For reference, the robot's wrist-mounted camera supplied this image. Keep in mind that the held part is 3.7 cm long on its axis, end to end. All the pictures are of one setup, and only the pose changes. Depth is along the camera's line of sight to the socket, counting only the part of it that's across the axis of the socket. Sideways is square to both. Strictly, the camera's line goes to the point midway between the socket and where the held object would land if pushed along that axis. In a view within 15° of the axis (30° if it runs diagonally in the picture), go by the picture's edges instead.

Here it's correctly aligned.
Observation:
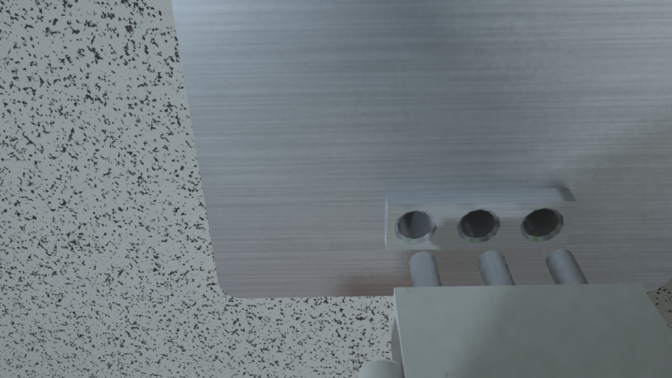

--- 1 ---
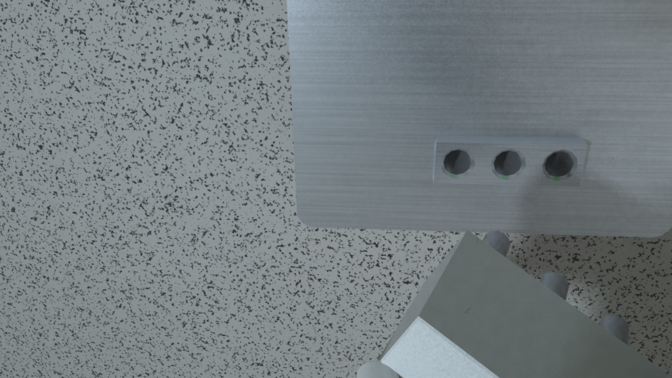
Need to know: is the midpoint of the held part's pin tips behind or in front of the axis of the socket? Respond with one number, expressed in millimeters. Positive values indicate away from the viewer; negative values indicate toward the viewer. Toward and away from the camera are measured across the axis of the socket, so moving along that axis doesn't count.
2.5

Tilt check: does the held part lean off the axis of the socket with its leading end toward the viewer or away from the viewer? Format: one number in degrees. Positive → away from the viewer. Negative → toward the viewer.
11

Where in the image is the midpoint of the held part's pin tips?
[554, 284]

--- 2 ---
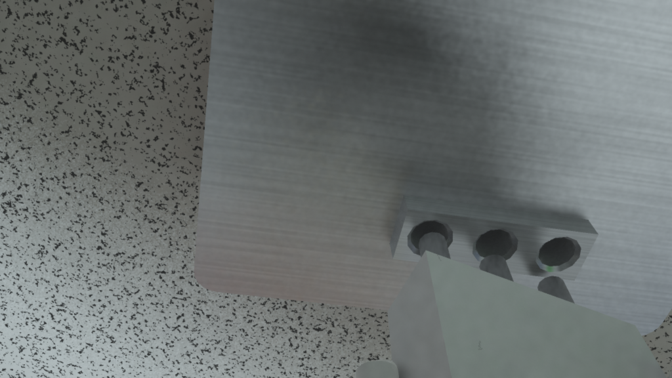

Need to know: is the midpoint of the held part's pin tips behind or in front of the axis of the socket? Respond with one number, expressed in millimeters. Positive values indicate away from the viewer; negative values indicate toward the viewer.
2.0

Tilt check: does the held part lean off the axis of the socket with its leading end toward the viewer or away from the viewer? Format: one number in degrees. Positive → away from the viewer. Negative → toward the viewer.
3

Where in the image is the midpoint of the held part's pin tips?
[492, 265]

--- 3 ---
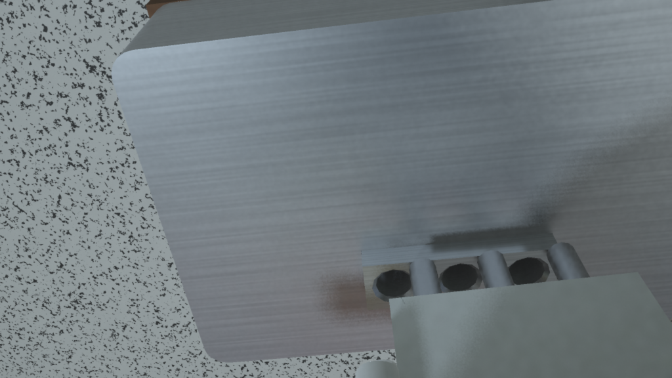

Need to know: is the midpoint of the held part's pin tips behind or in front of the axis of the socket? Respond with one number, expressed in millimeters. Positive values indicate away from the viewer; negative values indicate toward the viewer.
-3.6

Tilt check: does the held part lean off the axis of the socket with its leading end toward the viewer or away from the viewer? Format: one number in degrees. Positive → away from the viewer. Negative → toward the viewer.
0

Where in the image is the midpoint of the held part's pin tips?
[490, 260]

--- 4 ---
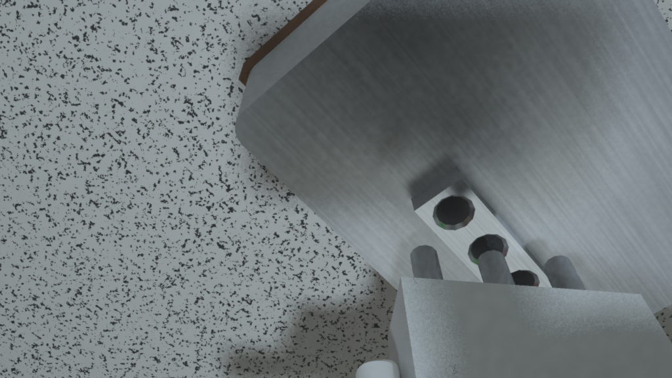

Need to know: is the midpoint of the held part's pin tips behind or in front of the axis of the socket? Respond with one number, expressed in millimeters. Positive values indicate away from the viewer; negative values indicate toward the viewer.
-7.8

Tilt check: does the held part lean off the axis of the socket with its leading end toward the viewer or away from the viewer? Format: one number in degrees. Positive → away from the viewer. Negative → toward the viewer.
-2

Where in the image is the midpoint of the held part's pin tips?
[490, 260]

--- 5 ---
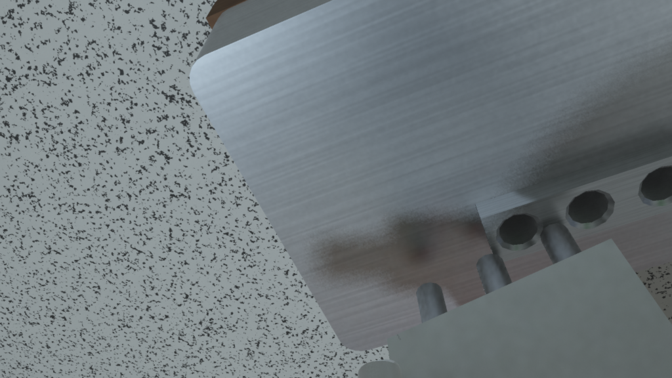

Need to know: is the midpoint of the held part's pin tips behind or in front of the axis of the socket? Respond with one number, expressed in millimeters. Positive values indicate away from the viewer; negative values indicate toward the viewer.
1.5

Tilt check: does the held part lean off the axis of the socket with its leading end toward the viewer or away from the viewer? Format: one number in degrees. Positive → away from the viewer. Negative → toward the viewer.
1

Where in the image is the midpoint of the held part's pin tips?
[489, 264]

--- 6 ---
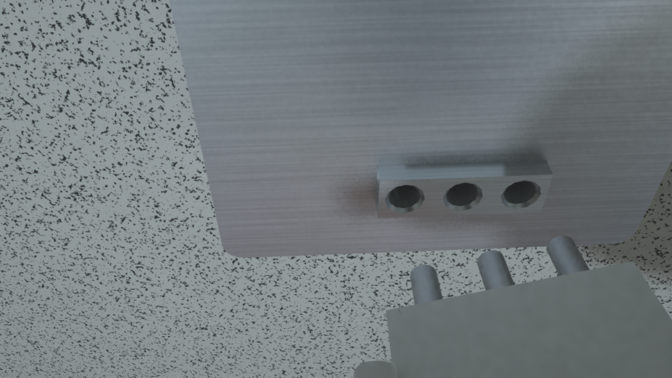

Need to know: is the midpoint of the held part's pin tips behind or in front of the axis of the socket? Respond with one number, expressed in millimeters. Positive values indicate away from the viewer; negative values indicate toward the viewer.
-3.9

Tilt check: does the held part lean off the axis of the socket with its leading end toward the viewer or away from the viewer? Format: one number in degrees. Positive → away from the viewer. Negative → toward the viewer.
10

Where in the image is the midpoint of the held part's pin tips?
[490, 260]

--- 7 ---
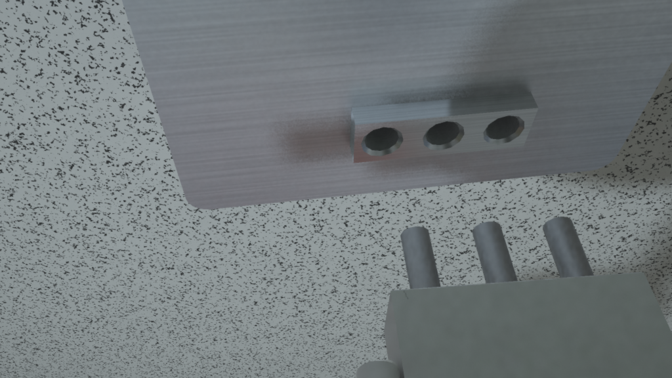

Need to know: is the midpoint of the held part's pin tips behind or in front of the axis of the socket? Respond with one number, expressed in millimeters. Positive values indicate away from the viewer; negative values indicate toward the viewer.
-1.5

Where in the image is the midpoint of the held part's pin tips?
[486, 229]
